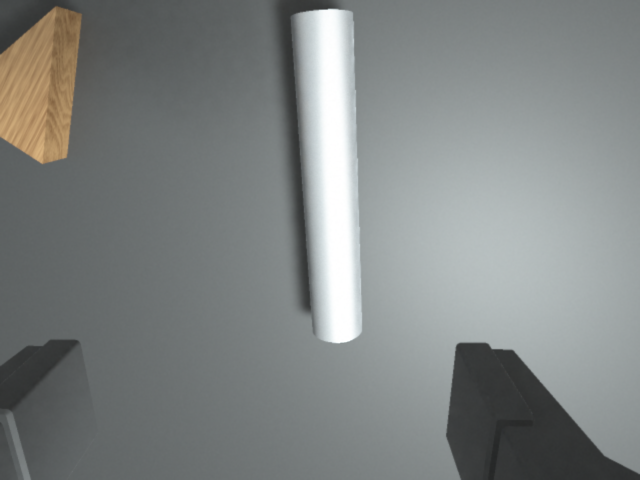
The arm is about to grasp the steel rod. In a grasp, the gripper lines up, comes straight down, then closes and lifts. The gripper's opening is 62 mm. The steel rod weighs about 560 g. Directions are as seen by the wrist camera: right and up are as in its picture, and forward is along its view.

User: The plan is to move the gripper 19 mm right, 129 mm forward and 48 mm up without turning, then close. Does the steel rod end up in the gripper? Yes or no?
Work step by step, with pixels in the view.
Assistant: Open fingertips: (274, 191) and (408, 191)
Their height above the table: 10 mm
Way in: clear.
The fingers overlap it by 15 mm from their tips.
Width at the pads: 25 mm
Once gripped, the pads press on it head-on.
Weight: about 560 g
Center of mass: (330, 189), 1 mm horizontally from the middle of where it's gripped
The pads can hold that.
Answer: Yes
